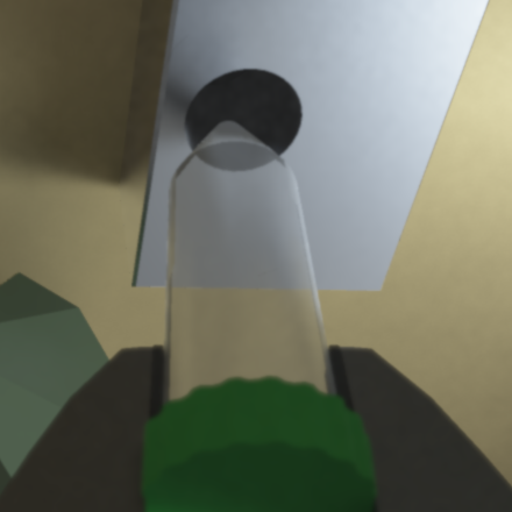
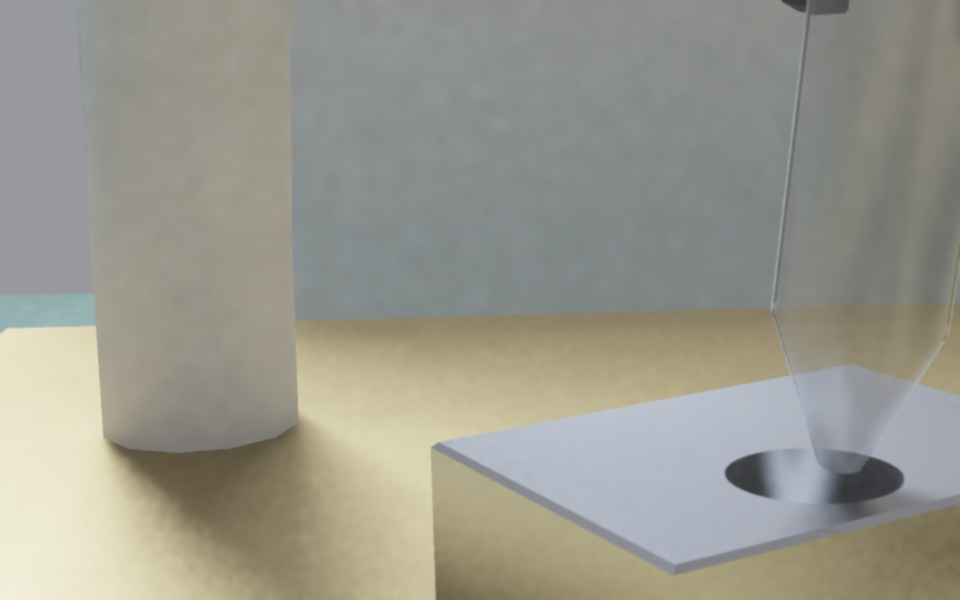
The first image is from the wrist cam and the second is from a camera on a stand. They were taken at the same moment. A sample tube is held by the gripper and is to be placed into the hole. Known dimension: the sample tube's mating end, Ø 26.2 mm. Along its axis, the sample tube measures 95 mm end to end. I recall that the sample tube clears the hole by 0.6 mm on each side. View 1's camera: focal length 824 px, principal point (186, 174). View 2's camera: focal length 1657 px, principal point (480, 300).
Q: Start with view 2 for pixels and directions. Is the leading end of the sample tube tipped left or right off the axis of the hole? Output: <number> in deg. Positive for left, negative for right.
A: 6
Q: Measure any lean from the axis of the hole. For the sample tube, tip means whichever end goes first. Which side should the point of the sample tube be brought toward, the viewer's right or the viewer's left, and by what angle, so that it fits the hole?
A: The viewer's right, 6°
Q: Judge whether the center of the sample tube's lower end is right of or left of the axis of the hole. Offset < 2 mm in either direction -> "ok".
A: Right
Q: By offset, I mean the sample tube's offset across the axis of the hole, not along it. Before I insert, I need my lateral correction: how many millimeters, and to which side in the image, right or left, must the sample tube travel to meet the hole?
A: 3.9 mm, left
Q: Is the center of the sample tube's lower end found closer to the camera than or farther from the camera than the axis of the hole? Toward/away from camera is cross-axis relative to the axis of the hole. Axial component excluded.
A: Closer
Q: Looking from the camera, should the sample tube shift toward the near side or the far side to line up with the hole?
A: Far side
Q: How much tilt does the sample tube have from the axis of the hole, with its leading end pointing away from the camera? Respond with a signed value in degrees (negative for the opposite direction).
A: 5
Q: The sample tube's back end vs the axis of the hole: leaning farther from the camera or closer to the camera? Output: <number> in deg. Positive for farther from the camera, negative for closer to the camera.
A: -5
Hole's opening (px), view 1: (243, 122)
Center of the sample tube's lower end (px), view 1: (228, 133)
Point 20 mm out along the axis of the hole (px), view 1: (262, 171)
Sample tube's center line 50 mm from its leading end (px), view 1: (239, 284)
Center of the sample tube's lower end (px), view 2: (839, 464)
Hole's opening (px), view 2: (813, 474)
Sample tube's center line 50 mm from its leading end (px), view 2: (883, 146)
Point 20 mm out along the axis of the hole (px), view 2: (815, 349)
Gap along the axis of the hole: 2.3 mm
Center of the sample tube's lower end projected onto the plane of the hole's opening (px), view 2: (839, 478)
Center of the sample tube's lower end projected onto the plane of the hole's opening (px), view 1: (226, 128)
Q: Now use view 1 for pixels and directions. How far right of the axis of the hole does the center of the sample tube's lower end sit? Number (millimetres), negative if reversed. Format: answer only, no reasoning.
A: -4.2
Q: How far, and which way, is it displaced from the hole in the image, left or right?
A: 4.2 mm left
